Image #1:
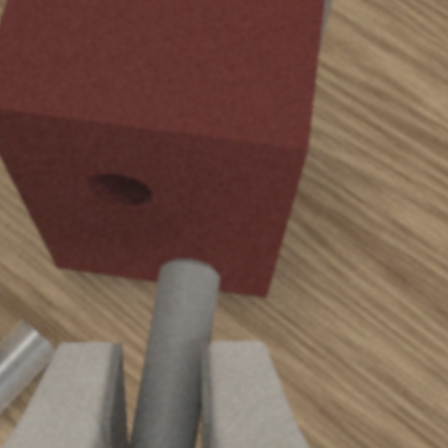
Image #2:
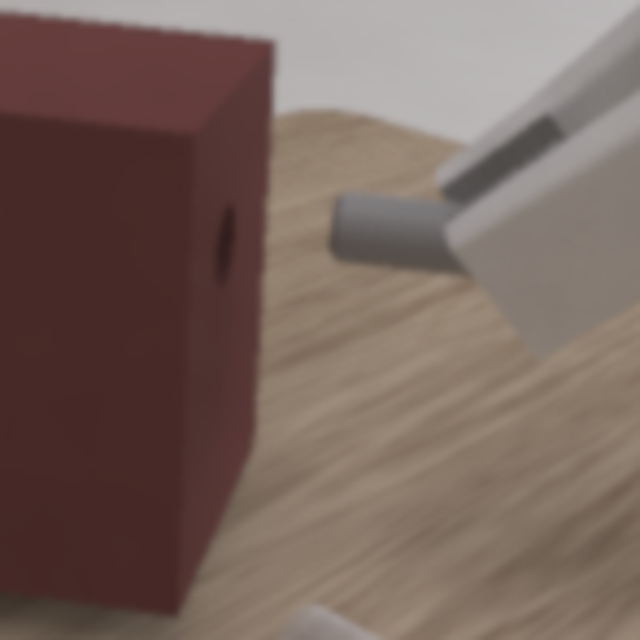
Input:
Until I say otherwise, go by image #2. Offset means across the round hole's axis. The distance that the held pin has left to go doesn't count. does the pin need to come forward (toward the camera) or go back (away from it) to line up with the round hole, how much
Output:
forward, 12.8 mm
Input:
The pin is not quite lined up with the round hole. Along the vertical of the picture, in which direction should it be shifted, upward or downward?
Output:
Downward
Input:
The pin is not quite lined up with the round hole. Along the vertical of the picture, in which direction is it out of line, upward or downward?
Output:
Upward
